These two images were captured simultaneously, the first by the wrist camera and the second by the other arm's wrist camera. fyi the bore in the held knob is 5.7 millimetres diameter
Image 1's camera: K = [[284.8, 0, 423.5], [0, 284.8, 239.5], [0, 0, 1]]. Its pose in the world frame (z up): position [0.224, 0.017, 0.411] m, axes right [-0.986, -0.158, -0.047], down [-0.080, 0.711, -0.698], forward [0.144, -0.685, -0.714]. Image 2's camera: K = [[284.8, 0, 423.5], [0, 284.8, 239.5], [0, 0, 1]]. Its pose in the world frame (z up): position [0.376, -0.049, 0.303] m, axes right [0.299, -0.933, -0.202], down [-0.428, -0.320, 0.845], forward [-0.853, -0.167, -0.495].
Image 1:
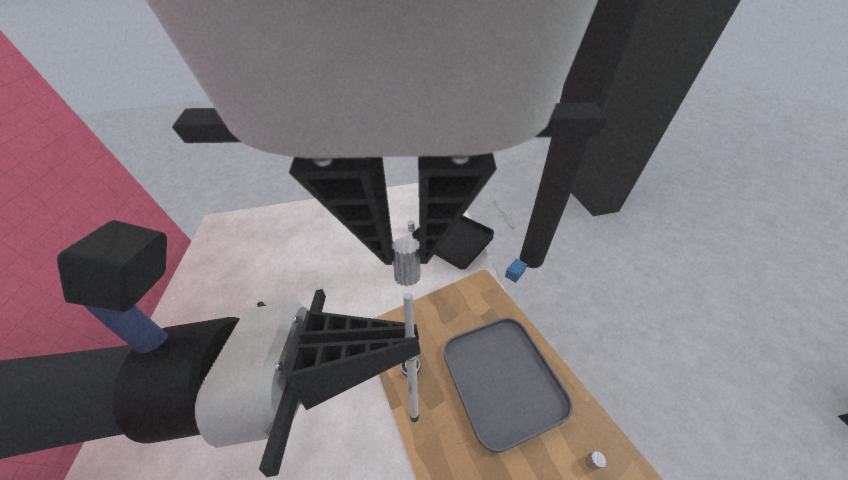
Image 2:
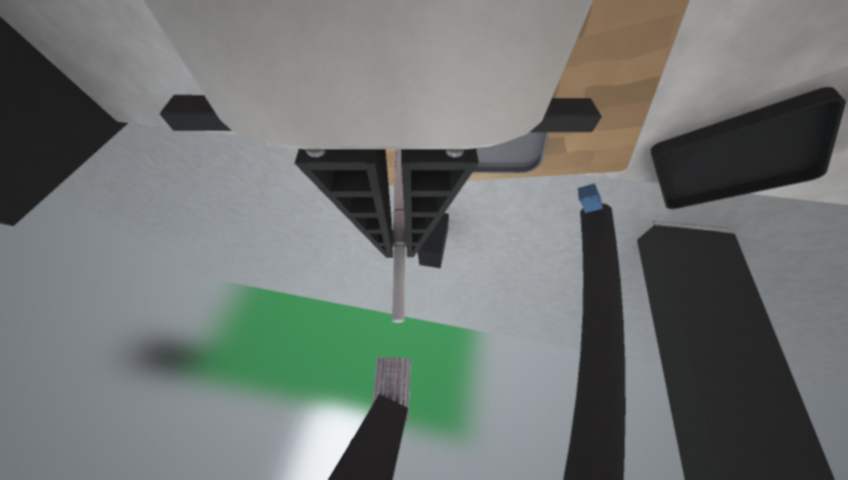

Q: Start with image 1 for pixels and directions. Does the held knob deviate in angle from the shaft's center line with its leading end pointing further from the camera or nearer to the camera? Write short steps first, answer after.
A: If it were straight, the held knob would be seen about 50° from end-on
It's seen about 47° from end-on
Its rear end leans 50 - 47 = 3° nearer to the camera, so its leading end points further from the camera
Final answer: Further
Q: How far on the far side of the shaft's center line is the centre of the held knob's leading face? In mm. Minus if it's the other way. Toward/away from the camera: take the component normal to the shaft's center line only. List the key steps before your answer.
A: Image 1: leading end at (407, 276), shaft at (407, 295)
Image 2: leading end at (394, 358), shaft at (398, 321)
Let g be the gap along the axis, d the offset away from image 1's camera, and s the offset to the right in image 1
s ≈ 0.3 mm
In image 1 it looks 9.8 mm out along the axis: 0.73 g + 0.68 d = 9.8
In image 2 it looks -1.4 mm across the axis (right is positive): 1.0 d + 0.03 s = -1.4
Solving: g = 14.7 mm, d = -1.4 mm
Final answer: -1.4
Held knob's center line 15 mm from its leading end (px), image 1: (406, 254)
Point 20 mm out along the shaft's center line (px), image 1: (406, 267)
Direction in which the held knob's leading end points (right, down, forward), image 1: [0.00, 0.81, 0.58]
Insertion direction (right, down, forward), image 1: [0.01, 0.85, 0.53]
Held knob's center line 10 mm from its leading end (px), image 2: (392, 385)
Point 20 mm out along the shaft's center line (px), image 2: (397, 372)
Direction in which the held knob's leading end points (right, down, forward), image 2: [0.04, -0.90, 0.44]
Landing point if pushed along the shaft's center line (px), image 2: (394, 321)
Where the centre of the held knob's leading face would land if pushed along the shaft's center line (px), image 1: (408, 297)
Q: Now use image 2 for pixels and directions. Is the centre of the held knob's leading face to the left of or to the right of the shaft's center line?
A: Left
